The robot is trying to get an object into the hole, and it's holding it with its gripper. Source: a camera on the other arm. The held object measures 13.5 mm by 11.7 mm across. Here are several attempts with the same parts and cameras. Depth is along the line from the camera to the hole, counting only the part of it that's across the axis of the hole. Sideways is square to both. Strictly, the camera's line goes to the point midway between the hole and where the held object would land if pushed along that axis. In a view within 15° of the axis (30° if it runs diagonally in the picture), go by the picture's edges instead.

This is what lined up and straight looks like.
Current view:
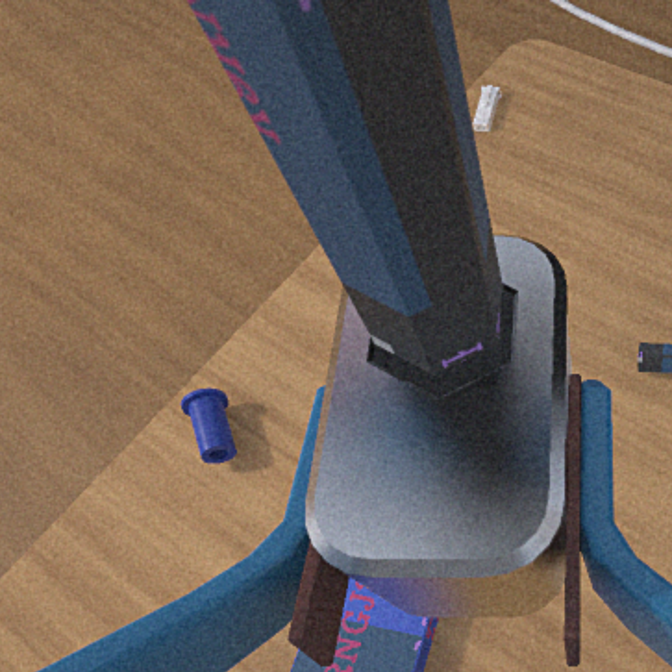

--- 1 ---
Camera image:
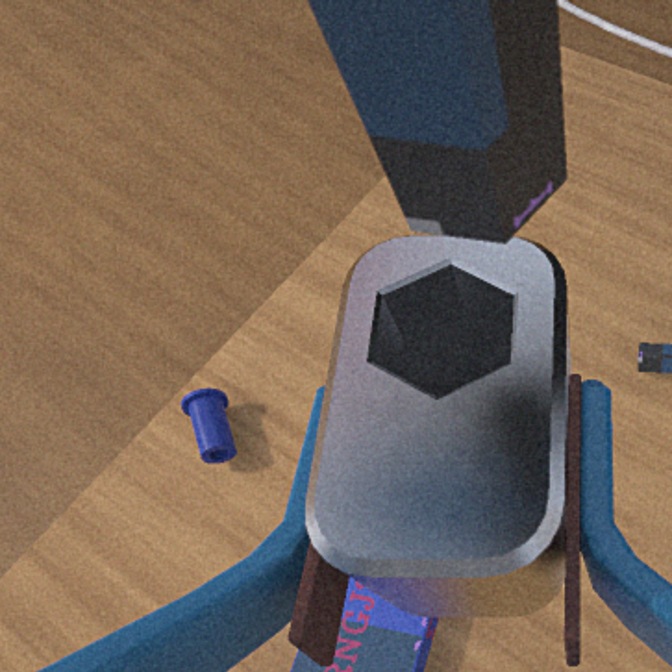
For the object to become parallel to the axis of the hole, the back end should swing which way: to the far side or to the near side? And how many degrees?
Far side, 7°
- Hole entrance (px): [444, 325]
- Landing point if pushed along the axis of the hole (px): [506, 321]

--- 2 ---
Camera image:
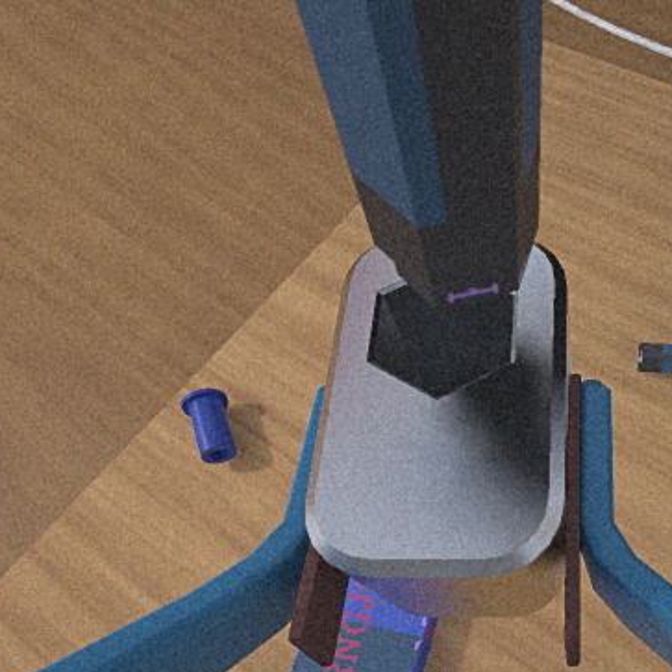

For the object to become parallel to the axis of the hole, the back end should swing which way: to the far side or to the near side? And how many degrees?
Far side, 2°
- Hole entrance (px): [444, 325]
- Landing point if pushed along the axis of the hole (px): [481, 321]
